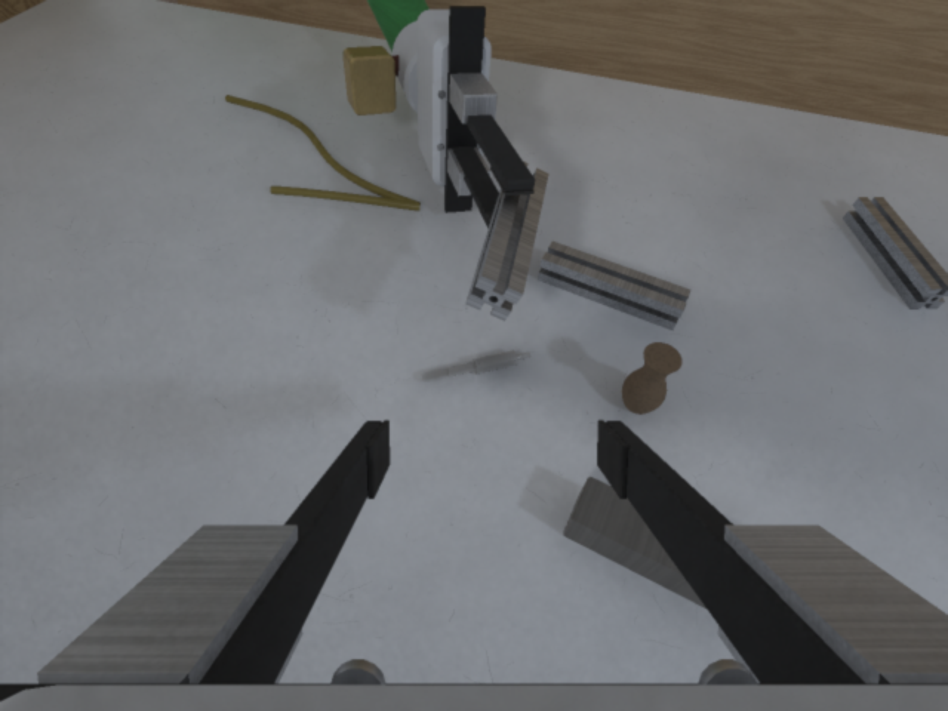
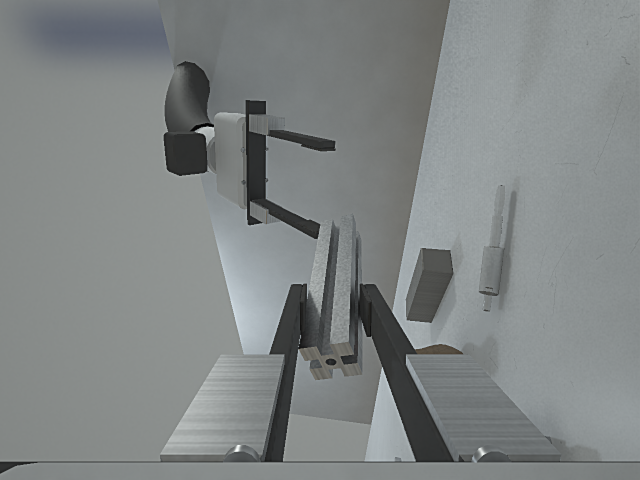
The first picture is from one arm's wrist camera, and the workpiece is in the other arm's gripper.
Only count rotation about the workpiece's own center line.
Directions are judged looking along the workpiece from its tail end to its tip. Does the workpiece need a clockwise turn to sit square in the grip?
yes
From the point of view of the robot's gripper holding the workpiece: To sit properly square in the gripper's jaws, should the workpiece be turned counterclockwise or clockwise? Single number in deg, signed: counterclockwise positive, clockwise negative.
-19
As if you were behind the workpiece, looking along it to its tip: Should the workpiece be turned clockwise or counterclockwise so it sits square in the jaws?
clockwise
